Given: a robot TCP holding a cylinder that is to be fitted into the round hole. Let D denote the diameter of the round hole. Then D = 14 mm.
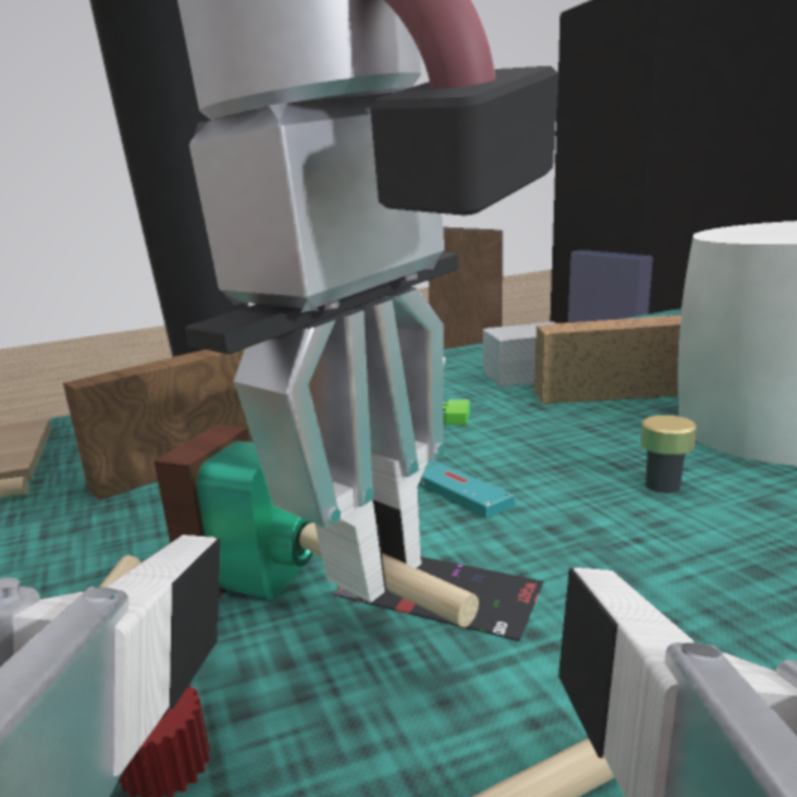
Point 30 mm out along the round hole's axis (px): [371, 551]
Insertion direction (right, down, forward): [-0.89, -0.08, 0.45]
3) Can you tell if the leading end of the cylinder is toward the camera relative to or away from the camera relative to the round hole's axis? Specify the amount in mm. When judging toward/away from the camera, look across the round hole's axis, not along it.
Toward, 2 mm
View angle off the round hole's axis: 63°
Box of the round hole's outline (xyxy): [296, 523, 312, 556]
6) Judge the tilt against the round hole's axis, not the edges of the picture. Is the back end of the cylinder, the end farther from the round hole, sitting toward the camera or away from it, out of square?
Toward the camera
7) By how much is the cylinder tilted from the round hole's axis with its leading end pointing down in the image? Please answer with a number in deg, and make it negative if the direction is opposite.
-11
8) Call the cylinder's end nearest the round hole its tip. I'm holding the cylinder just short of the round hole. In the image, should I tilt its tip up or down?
Down
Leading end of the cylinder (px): [310, 536]
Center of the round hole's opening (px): [304, 540]
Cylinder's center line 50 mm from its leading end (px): [403, 580]
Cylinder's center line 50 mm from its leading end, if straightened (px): [427, 556]
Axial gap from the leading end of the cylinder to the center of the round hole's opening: 3 mm
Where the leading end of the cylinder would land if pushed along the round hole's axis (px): [303, 535]
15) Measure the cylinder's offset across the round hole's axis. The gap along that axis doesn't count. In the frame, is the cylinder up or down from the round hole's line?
It's up from the line in the frame.
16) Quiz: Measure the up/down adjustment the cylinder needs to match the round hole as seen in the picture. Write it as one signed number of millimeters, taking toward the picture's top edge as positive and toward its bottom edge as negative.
-2 mm
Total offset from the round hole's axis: 2 mm
